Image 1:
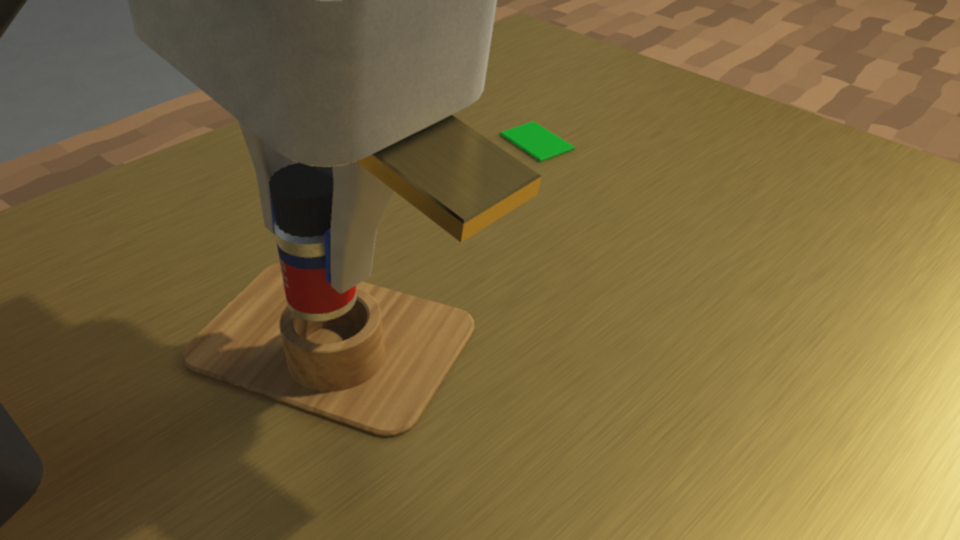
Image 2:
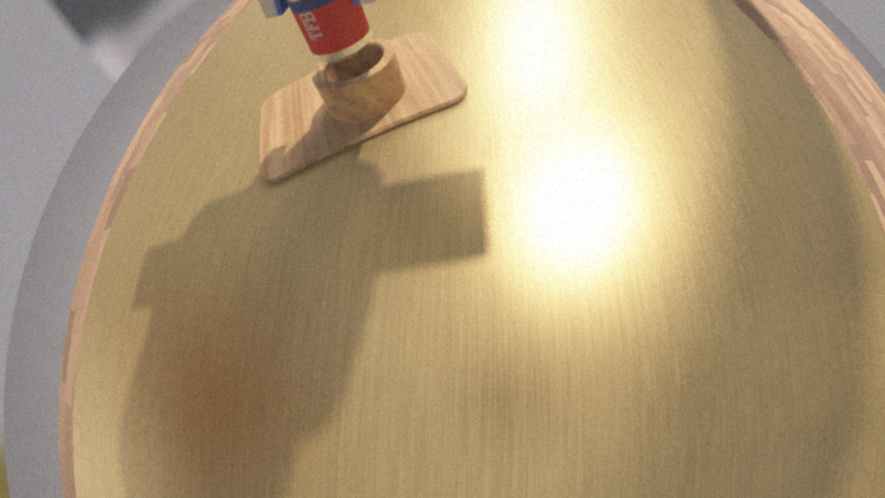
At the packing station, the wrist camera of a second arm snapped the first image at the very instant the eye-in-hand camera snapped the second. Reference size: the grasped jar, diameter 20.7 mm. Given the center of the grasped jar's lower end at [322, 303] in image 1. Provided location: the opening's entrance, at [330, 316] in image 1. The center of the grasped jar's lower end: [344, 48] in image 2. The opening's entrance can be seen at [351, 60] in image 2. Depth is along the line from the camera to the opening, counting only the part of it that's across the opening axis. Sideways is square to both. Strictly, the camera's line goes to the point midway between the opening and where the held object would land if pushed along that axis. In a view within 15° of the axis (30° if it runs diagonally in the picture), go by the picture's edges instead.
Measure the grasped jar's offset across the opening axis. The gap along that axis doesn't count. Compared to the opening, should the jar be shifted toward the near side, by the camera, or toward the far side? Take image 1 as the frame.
Toward the far side, 1.1 mm.
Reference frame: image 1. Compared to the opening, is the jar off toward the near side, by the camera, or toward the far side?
Toward the near side, 1.1 mm.
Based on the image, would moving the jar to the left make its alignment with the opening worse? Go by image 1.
Yes
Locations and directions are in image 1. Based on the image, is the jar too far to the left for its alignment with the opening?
Yes
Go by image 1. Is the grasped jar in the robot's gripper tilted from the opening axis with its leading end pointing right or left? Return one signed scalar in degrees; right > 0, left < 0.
-1.4
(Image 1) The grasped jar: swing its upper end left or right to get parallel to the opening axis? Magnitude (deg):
left, 1.4 degrees
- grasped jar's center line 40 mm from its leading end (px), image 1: [307, 190]
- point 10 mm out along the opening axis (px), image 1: [326, 291]
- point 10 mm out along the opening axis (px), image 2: [341, 38]
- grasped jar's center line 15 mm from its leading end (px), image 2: [329, 12]
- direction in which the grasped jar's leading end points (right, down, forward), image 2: [0.15, 0.43, 0.89]
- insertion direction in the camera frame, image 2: [0.16, 0.41, 0.90]
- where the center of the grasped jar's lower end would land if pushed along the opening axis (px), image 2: [350, 63]
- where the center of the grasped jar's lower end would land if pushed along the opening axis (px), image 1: [325, 319]
